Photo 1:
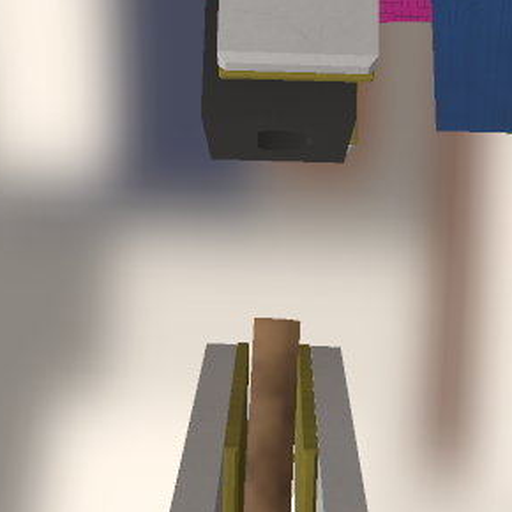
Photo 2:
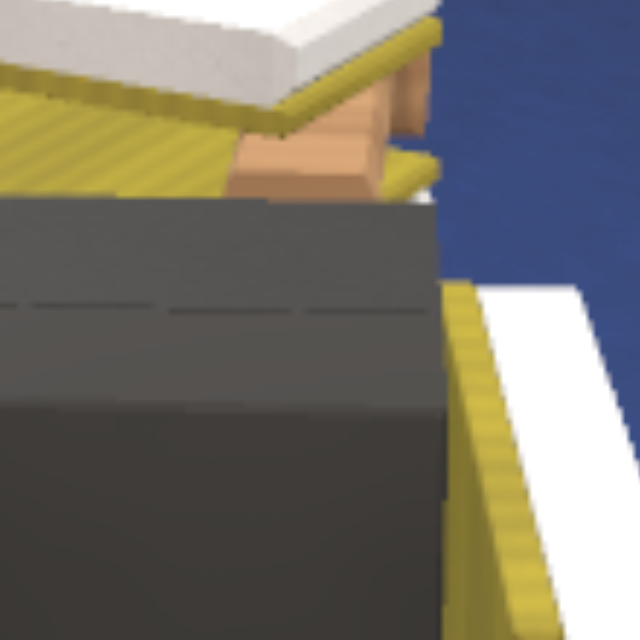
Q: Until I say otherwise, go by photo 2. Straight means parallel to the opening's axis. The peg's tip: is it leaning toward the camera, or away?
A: away
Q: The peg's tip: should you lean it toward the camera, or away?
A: toward
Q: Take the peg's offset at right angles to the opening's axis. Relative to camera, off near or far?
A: Near
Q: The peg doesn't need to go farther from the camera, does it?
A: Yes, it does.
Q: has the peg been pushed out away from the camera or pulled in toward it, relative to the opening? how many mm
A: pulled in toward the camera, 0.6 mm
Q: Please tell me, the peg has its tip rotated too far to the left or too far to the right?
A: Too far to the left.
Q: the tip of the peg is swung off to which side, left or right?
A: left
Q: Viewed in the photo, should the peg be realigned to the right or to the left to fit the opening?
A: Left
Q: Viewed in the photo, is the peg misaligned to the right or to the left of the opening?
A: Right
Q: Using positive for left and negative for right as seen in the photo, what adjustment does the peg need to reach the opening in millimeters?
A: +4.1 mm
